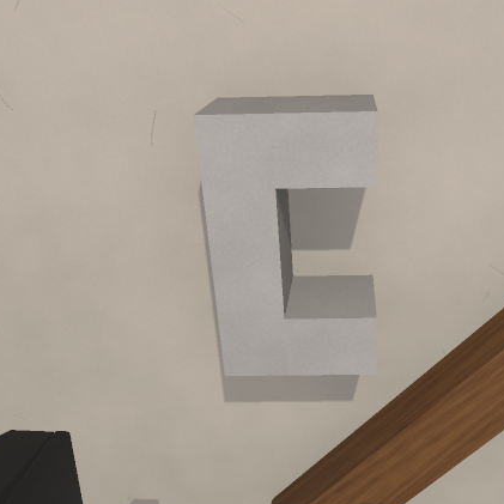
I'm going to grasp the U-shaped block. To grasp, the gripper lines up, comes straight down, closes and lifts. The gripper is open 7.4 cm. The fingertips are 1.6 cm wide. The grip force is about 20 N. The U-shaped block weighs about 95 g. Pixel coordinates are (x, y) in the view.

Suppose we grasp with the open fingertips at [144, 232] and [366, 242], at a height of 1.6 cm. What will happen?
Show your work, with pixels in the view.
Way in: clear.
The fingers overlap it by 1.8 cm from their tips.
Width at the pads: 2.2 cm
Once gripped, the pads press on it head-on.
Weight: about 95 g
Center of mass: [284, 237], 1.0 cm horizontally from the middle of where it's gripped
The pads can hold that.
Answer: It's held firmly, and lifts cleanly.
